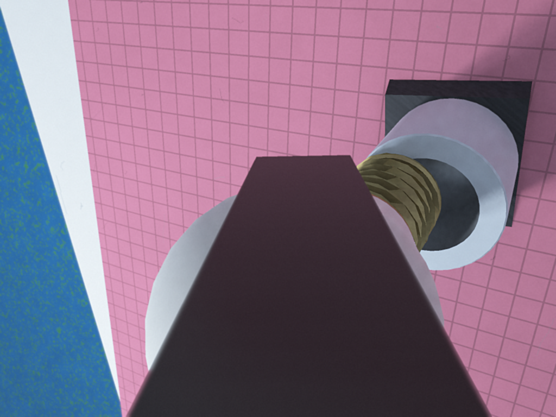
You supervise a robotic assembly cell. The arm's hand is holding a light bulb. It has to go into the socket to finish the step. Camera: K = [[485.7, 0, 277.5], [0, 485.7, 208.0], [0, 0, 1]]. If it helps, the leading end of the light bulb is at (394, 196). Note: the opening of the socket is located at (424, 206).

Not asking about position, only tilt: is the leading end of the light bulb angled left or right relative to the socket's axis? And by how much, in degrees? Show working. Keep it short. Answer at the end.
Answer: Leading end at (394, 196)
10 mm back along its center line: (381, 212)
If it were straight, that would be at (383, 213)
The difference has a component of 1.7 px left
At about 4.03 px/mm, that's 1.7 / 4.03 = 0.4 mm
Its back end leans asin(0.4 / 10) = 2° that way, so its leading end points right
Final answer: Right, 2°

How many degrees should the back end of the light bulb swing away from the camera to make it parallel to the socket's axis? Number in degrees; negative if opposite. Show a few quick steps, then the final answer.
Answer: If it were straight, the light bulb would be seen about 30° from end-on
It's seen about 31° from end-on
Its back end leans 31 - 30 = 1° away from the camera, so its leading end points towards the camera
Final answer: -1

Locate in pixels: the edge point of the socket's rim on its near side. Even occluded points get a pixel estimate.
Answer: (450, 165)

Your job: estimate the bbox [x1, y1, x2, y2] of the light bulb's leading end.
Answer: [353, 155, 439, 235]

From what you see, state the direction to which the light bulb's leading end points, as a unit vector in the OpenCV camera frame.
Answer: [0.50, -0.43, 0.75]

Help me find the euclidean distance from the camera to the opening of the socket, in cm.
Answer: 13.4 cm

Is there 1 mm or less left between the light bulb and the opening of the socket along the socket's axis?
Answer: Yes

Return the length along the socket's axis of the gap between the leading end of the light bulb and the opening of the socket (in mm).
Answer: 0.7 mm

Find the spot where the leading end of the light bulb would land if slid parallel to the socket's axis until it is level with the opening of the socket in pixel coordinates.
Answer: (395, 195)
